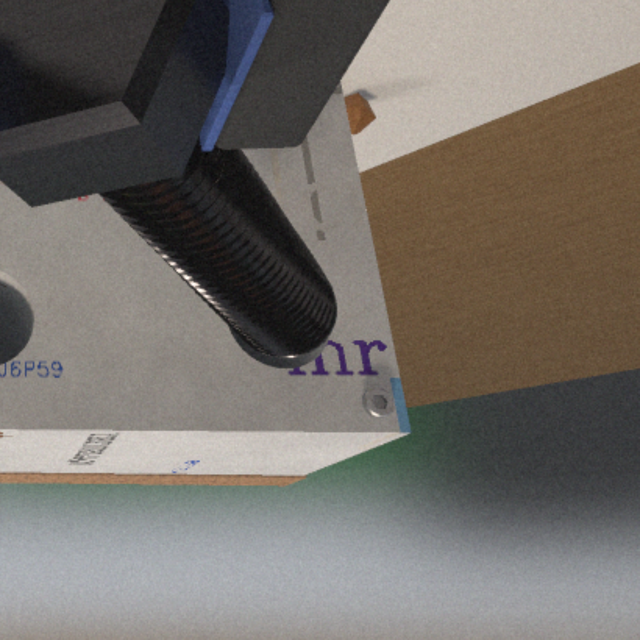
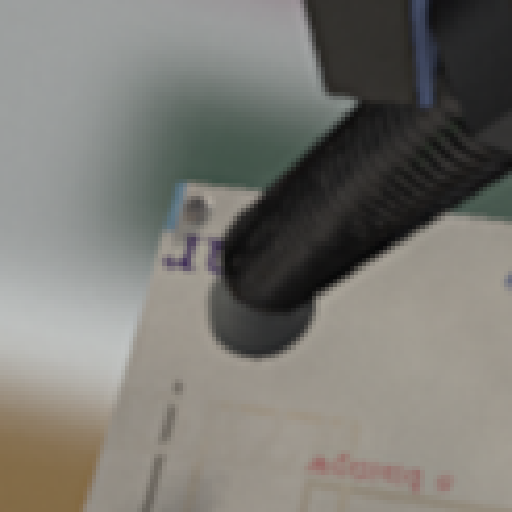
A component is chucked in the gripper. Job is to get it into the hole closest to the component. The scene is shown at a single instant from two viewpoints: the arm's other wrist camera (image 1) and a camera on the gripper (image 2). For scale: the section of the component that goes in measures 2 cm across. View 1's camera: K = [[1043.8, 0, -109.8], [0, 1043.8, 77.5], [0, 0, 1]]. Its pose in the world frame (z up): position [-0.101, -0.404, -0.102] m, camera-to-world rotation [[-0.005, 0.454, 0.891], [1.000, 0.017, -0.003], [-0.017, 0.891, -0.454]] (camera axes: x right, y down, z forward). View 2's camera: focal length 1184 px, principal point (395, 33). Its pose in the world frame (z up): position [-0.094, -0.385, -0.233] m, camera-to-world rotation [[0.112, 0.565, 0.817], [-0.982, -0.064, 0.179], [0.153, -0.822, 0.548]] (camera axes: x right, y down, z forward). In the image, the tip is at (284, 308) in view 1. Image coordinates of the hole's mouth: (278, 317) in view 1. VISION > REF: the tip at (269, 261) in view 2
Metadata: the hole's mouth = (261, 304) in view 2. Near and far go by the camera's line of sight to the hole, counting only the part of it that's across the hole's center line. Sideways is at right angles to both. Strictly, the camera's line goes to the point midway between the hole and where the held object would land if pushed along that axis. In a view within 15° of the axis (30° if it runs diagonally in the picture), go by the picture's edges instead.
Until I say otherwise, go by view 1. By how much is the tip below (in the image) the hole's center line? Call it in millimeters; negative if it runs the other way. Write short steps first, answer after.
Tip at (284, 308), hole at (278, 317)
Gap along the axis ≈ 15.4 mm
Pushed straight in, it lands at (263, 328)
Its miss has a component of 11.2 px down in the image
Scale that way ≈ 4.93 px/mm
Offset = 11.2 / 4.93 = 2.3 mm
Final answer: +2.3
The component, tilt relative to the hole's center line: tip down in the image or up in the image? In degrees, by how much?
4° down
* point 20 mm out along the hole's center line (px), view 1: (306, 290)
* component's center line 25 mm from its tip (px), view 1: (250, 268)
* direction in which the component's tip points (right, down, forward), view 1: [0.51, 0.45, 0.73]
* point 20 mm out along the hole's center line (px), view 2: (244, 261)
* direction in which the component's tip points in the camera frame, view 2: [-0.40, 0.40, 0.82]
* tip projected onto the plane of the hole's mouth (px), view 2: (280, 294)
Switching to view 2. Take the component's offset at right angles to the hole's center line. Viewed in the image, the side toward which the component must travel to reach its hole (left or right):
Left
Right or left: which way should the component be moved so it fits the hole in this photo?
left
